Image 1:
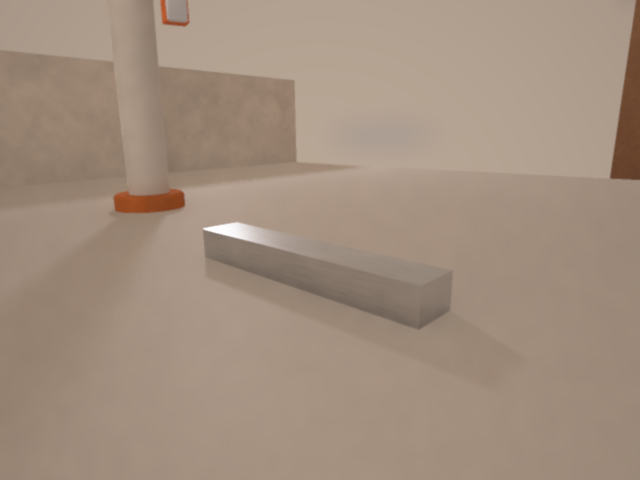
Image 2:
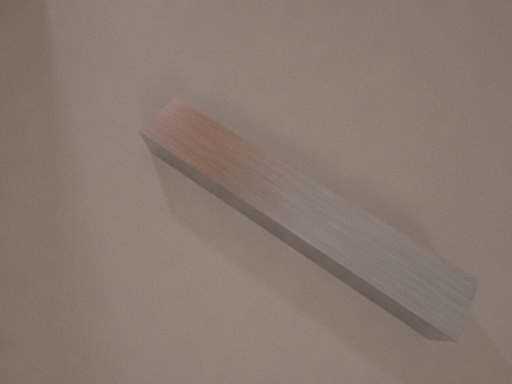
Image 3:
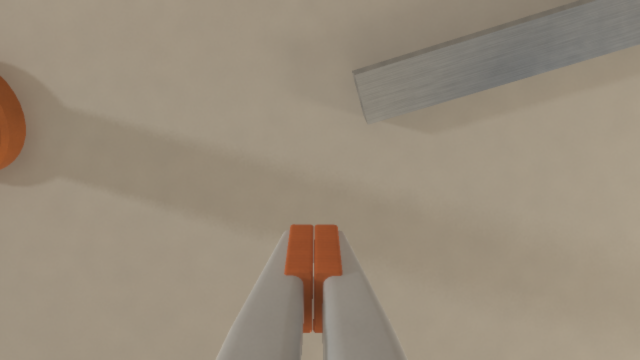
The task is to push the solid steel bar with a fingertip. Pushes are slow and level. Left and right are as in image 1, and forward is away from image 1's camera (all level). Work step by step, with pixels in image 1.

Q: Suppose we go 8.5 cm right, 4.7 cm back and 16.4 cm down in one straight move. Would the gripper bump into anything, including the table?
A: Path of the gripper's tip: [175, 23] to [287, 240]
Height above the table: 18.1 cm to 1.7 cm
After 18.5 cm, a finger hits the solid steel bar at [273, 234].
Answer: Yes.
